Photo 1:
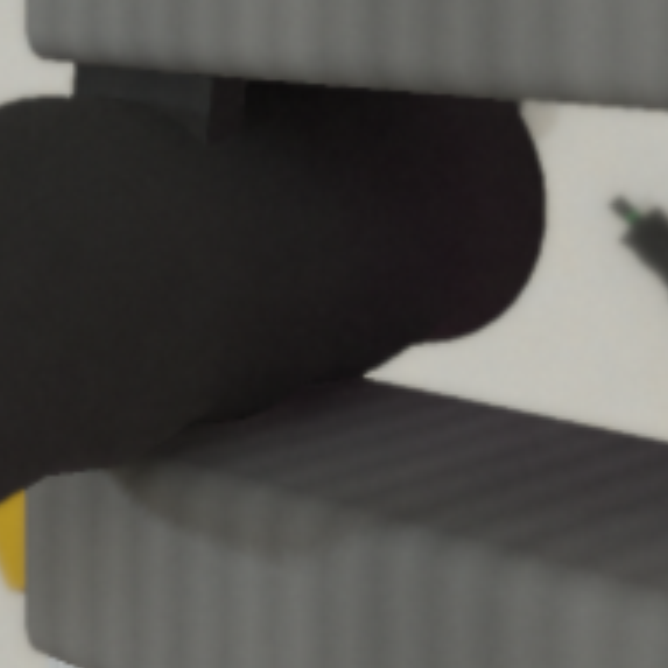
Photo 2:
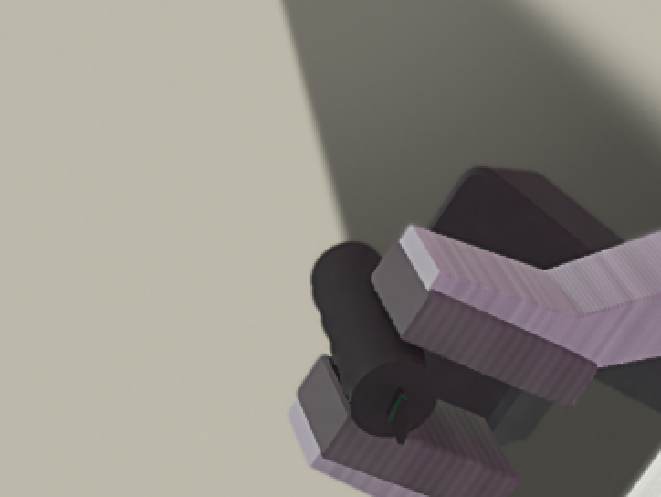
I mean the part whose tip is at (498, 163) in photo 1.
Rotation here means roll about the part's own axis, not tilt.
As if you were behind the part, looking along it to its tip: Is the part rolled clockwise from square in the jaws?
yes
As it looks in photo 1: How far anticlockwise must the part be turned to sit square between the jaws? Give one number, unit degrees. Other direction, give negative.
9
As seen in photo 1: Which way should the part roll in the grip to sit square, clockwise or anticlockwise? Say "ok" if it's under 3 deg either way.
anticlockwise
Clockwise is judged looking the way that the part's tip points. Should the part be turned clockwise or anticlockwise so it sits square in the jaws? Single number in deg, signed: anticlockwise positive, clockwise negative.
9
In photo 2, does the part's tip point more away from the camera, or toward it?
toward
